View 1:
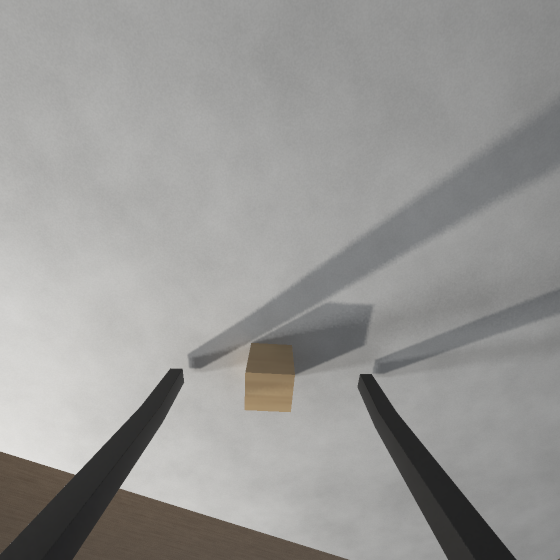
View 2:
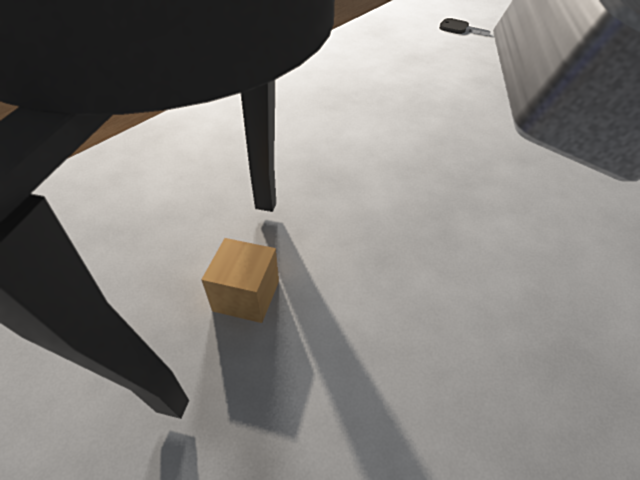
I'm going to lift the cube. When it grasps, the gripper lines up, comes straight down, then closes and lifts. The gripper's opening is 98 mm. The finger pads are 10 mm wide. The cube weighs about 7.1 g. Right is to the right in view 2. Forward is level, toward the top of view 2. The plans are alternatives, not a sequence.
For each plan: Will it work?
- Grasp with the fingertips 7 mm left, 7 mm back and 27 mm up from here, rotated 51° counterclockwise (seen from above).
No.
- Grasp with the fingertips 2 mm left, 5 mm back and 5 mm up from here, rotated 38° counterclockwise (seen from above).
No.
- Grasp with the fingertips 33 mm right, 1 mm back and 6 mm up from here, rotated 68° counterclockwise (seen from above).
No.
